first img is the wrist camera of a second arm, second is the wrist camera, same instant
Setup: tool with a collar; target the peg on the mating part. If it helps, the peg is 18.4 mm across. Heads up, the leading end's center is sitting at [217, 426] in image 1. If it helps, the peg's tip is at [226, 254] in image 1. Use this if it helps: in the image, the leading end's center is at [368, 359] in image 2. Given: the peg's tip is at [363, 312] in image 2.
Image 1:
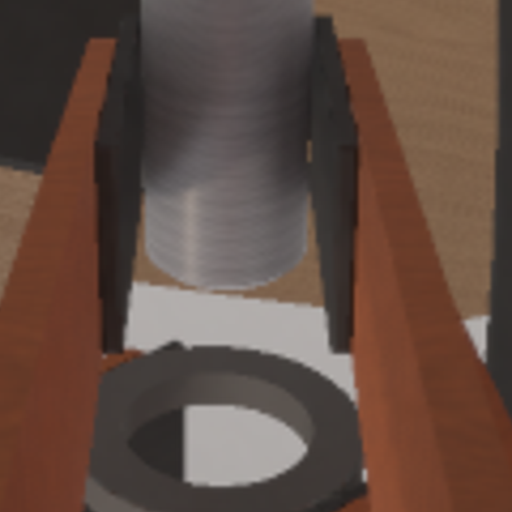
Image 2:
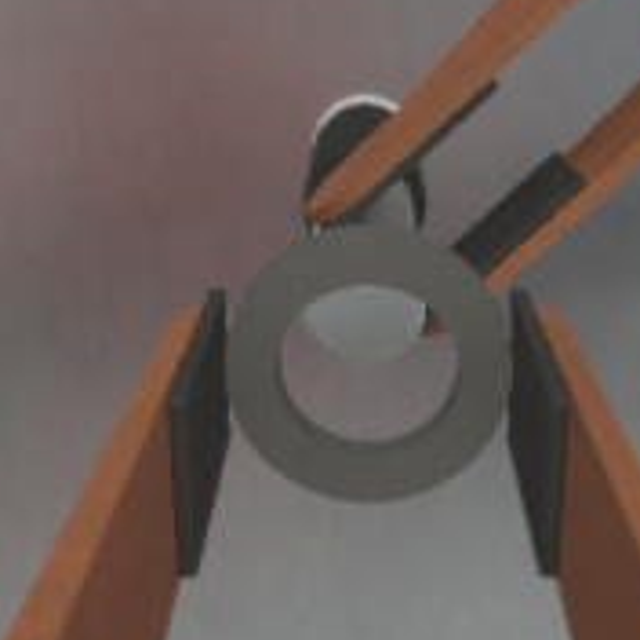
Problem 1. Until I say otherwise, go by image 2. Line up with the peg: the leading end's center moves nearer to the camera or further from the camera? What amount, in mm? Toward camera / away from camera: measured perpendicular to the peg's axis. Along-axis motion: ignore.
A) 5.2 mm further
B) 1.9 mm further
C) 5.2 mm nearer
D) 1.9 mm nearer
B

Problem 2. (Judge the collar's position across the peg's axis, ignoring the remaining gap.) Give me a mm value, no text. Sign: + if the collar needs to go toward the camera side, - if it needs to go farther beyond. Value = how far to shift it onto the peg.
-1.9

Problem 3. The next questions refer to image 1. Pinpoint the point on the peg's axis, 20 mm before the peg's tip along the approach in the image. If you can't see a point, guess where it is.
[225, 394]

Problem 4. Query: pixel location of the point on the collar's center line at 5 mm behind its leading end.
[216, 458]

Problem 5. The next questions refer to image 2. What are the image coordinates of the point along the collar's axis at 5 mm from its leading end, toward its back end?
[368, 373]

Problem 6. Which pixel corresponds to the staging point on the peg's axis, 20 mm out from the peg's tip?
[363, 362]

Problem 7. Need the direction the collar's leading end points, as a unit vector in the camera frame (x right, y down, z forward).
[0.03, -0.16, 0.99]

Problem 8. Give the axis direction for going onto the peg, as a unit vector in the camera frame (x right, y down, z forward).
[0.01, -0.18, 0.98]

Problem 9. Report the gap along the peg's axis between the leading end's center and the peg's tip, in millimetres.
23.6 mm

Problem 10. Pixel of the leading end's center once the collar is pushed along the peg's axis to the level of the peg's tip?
[368, 300]

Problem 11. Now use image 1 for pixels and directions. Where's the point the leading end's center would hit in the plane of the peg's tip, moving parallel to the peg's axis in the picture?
[218, 262]

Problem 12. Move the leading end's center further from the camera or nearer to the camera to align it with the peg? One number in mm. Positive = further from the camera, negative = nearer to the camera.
1.8

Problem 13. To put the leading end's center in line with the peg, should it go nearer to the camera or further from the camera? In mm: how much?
Further, 1.8 mm
